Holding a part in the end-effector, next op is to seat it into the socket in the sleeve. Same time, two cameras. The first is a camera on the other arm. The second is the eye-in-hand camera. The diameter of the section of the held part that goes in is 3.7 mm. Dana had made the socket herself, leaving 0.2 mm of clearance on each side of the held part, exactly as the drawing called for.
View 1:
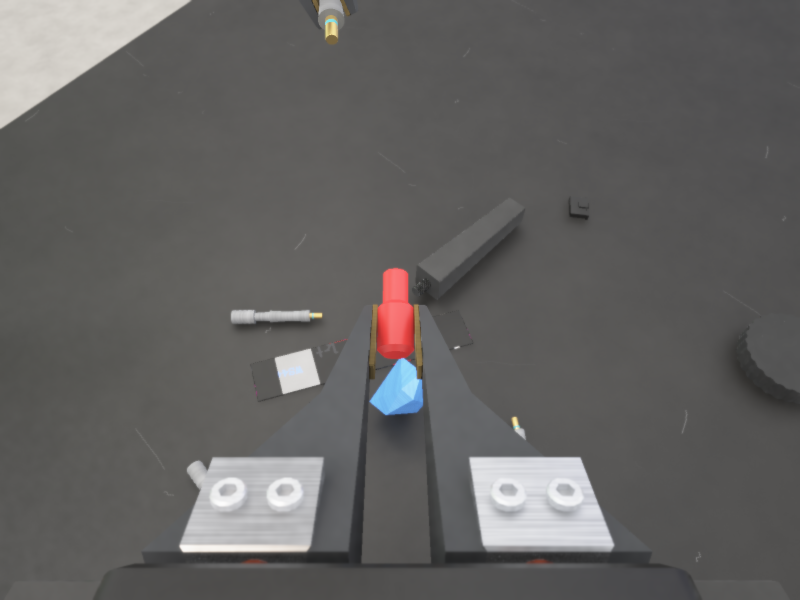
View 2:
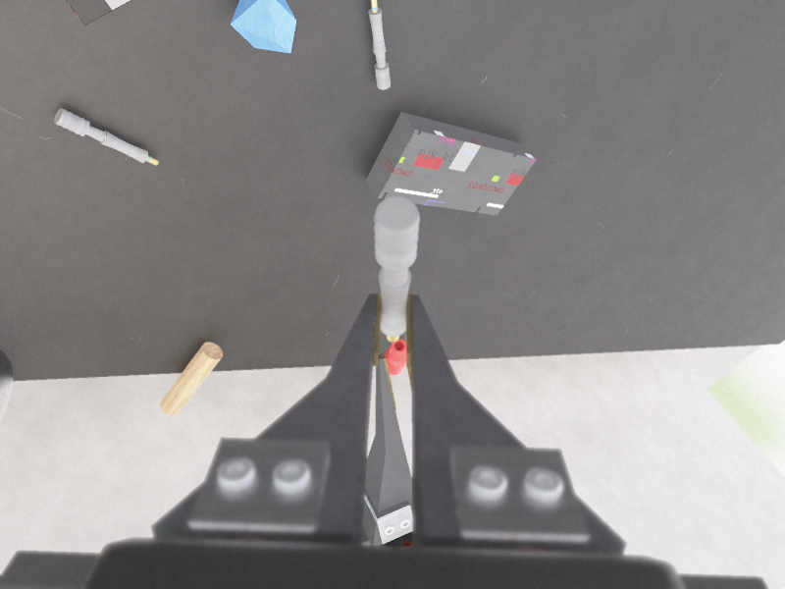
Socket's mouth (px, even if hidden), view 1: (395, 273)
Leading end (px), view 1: (331, 39)
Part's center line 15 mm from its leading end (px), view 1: (330, 5)
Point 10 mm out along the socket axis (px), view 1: (395, 242)
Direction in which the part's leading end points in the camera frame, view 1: [0.07, 0.89, -0.45]
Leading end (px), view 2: (392, 336)
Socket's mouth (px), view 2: (399, 346)
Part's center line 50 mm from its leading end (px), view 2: (396, 241)
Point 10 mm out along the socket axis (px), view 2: (402, 336)
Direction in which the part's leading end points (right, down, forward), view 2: [-0.01, 0.49, 0.87]
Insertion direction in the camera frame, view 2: [-0.10, 0.46, 0.88]
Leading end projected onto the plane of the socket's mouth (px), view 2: (375, 403)
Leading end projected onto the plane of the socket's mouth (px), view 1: (320, 239)
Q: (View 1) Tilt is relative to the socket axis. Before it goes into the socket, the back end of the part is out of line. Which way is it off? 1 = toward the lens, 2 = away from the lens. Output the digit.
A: 2
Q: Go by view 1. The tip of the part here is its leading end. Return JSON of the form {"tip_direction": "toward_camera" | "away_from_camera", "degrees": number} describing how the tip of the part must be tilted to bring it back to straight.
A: {"tip_direction": "away_from_camera", "degrees": 4}
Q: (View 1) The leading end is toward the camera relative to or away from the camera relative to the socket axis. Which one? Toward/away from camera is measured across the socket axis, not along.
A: Toward
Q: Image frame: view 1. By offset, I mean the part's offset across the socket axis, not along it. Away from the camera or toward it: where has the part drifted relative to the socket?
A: Toward it
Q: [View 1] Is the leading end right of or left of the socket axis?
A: Left
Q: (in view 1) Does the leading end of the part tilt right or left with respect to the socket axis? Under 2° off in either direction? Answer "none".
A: Right
